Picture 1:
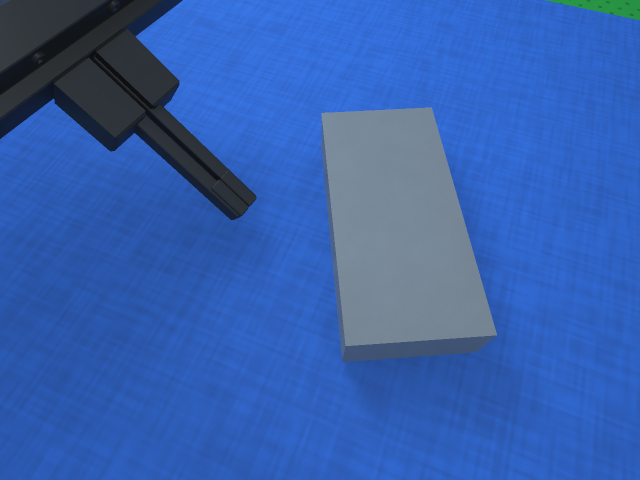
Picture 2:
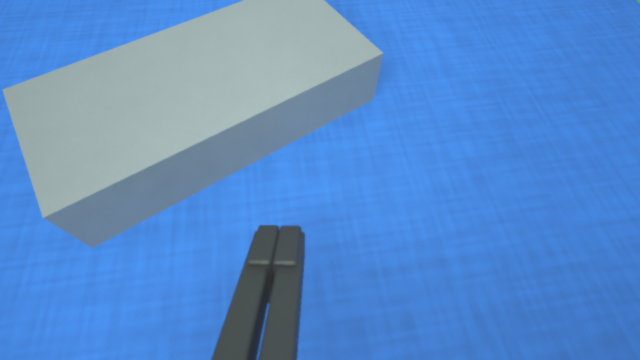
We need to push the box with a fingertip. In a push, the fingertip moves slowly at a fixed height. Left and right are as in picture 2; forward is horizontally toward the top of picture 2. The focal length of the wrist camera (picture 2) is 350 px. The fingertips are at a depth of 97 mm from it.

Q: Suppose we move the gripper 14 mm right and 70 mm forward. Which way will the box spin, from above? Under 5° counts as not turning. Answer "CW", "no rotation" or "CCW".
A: CCW

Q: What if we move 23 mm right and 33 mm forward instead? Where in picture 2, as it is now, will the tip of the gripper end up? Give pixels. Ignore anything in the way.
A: [358, 148]
